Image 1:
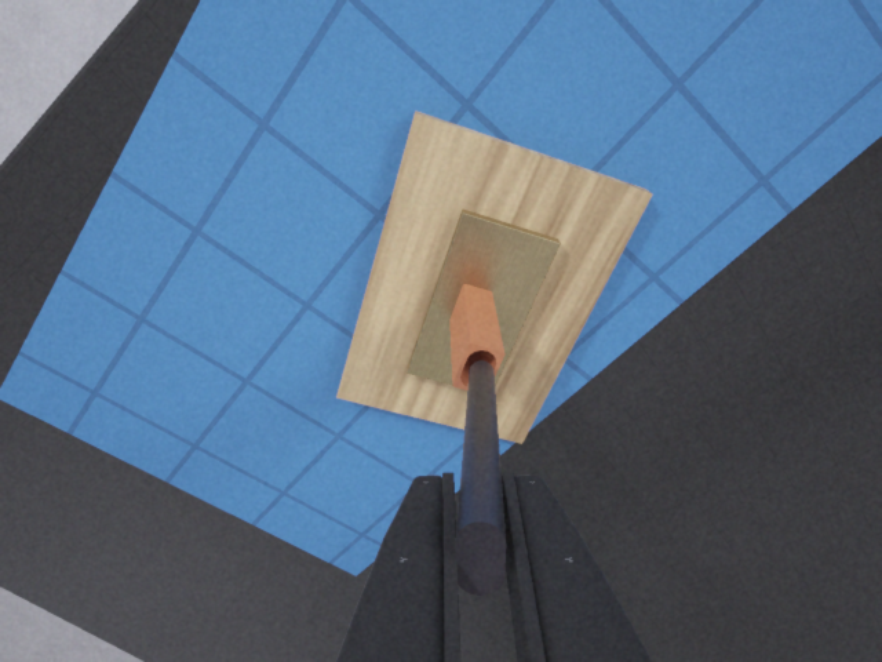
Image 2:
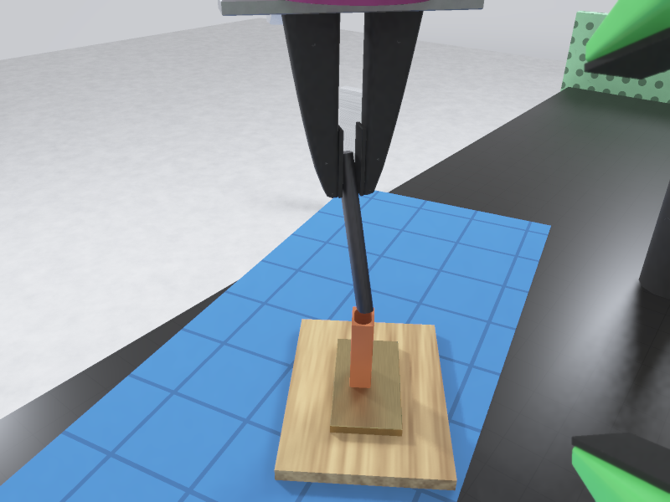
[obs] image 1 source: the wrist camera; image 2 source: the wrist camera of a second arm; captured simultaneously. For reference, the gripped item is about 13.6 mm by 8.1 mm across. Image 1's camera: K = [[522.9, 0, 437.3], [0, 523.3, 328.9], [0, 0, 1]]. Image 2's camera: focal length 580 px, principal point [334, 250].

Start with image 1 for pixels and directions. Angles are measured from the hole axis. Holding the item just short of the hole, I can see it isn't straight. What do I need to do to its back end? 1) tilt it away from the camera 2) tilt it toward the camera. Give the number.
1

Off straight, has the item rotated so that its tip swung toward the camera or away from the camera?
Away from the camera

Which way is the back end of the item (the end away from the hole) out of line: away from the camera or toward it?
Toward it

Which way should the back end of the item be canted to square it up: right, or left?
It should be canted right.

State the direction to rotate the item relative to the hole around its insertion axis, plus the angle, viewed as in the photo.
clockwise, 17.6°

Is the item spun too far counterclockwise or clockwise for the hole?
Counterclockwise
